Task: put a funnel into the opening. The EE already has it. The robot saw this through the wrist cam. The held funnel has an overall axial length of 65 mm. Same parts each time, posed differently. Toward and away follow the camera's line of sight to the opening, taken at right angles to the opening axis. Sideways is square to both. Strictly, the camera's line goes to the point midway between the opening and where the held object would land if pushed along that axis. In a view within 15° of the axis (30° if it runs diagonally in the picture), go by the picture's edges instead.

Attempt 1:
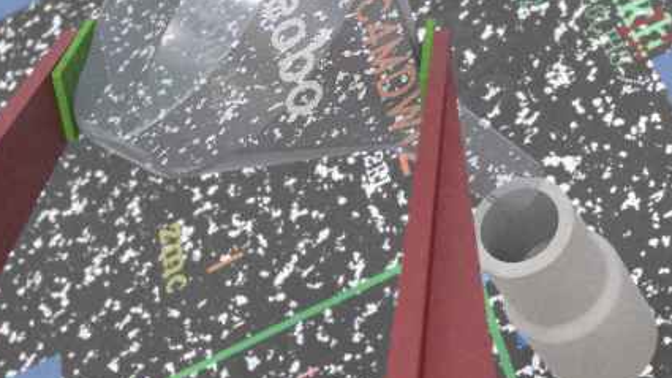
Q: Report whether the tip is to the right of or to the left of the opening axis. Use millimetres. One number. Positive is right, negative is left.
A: +4
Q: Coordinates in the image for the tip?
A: (520, 185)
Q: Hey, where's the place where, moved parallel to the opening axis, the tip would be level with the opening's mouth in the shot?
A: (532, 203)

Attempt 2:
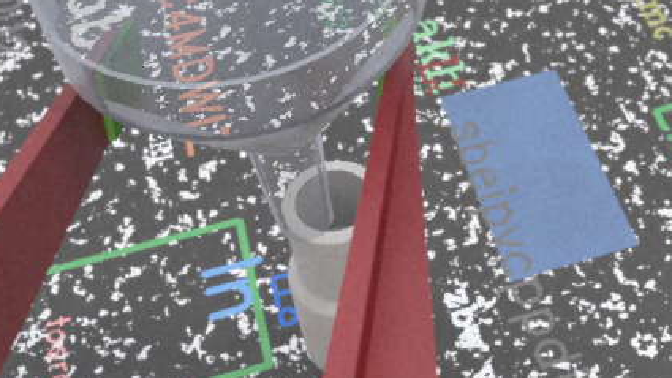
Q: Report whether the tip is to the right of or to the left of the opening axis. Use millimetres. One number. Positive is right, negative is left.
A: -5
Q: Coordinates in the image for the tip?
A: (305, 218)
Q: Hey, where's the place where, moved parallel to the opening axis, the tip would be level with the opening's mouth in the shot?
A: (313, 253)
